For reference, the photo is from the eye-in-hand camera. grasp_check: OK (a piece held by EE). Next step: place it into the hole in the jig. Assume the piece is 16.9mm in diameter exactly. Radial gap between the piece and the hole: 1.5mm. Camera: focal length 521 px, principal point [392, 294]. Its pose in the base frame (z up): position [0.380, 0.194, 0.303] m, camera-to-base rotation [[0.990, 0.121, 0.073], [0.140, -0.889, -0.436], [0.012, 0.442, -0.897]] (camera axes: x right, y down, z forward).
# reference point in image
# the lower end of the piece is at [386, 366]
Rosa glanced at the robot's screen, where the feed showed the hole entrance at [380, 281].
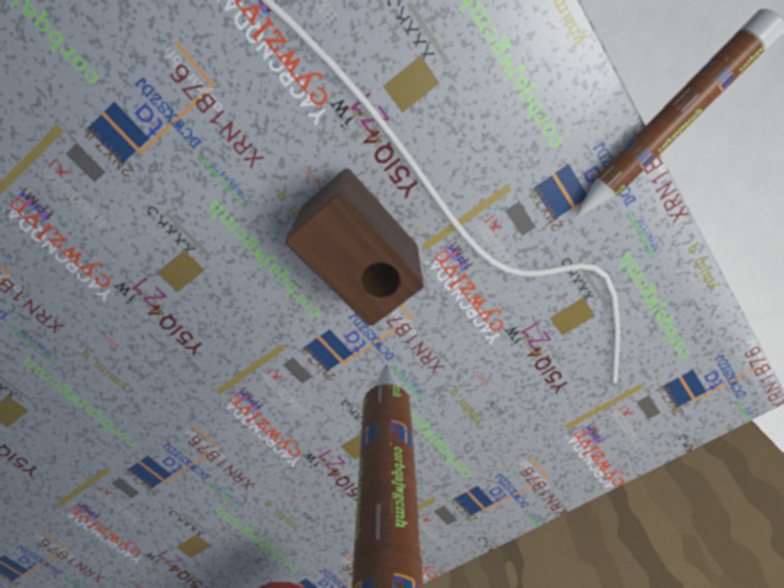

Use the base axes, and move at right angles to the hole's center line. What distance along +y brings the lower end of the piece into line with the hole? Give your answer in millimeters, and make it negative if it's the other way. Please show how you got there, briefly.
Move right ≈ -3.0 mm, along [0.99, 0.13, 0.00]
Move to the far side ≈ -1.2 mm, along [0.13, -0.99, 0.00]
y: -3.0 × 0.13 + -1.2 × -0.99 = 0.8 mm
Final answer: 0.8

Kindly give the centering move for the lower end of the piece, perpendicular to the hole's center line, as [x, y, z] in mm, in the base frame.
[-3.1, 0.9, 0.0]

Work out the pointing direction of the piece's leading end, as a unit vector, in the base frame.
[0.00, 0.00, -1.00]

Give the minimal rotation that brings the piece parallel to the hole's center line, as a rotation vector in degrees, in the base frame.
[0, 0, 0]

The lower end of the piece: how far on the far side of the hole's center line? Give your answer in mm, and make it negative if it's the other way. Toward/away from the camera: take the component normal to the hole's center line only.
1.2

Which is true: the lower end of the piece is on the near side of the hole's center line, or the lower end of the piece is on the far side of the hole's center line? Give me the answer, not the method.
Far side

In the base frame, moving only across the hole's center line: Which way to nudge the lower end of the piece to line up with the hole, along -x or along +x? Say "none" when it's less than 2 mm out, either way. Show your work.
Move right ≈ -3.0 mm, along [0.99, 0.13, 0.00]
Move to the far side ≈ -1.2 mm, along [0.13, -0.99, 0.00]
x: -3.0 × 0.99 + -1.2 × 0.13 = -3.1 mm
Final answer: -x

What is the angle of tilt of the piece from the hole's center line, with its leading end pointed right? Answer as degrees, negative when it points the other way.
0

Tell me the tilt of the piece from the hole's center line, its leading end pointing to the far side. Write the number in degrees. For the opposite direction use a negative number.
0
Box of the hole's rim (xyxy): [361, 263, 399, 298]
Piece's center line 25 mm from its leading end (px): [386, 407]
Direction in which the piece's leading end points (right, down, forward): [-0.01, -0.44, 0.90]
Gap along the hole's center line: 76.6 mm
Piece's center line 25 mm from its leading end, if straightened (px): [386, 407]
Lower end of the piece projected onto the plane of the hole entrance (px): [386, 283]
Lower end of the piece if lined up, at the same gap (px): [378, 363]
